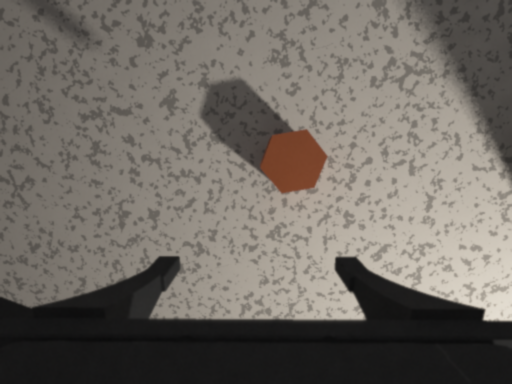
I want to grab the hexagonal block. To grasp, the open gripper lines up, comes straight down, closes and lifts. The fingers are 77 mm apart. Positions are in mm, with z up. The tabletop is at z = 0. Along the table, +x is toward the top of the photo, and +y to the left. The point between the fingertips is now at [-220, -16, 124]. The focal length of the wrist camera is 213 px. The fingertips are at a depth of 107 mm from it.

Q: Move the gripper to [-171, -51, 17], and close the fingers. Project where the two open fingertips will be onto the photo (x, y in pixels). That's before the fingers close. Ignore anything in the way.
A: [253, 158] and [334, 158]

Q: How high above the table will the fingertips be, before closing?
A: 17 mm

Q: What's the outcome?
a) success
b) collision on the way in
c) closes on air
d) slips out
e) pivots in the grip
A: a

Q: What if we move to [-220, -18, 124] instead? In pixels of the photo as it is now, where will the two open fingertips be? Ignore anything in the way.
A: [184, 262] and [338, 263]

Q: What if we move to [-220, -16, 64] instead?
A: [208, 223] and [306, 223]

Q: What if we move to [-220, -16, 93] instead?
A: [197, 238] and [317, 238]

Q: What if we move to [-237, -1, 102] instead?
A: [170, 269] and [294, 269]

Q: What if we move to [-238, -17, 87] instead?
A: [203, 259] and [315, 259]

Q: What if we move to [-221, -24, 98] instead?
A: [207, 243] and [331, 243]

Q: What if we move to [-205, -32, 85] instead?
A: [223, 212] and [339, 212]

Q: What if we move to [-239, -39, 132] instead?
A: [224, 306] and [384, 307]
